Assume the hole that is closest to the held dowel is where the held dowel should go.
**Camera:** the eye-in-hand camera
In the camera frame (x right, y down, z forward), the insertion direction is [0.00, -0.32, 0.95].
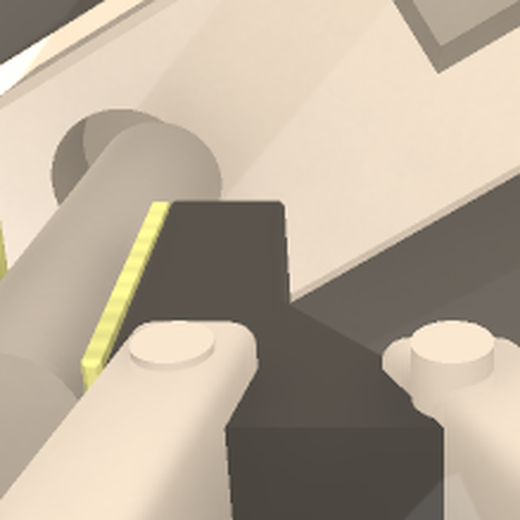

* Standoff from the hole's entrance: 1.5 mm
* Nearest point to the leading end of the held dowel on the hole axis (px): (121, 185)
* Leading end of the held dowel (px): (160, 180)
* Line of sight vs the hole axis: 21°
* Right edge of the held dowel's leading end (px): (221, 181)
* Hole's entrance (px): (125, 180)
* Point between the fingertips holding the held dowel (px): (87, 298)
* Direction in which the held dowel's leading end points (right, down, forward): [0.01, -0.35, 0.94]
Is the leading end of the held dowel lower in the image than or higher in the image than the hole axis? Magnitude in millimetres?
Higher, 0.5 mm
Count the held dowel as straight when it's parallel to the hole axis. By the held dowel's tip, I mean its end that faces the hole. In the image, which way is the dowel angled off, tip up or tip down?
Tip up
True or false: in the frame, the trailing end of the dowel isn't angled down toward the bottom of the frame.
False
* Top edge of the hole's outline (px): (120, 108)
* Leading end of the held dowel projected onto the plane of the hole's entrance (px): (163, 175)
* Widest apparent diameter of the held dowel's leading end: 125 px
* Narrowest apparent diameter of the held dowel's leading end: 113 px
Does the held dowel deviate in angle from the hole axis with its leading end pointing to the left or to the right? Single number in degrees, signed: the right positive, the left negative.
1
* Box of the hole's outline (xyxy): [51, 109, 199, 250]
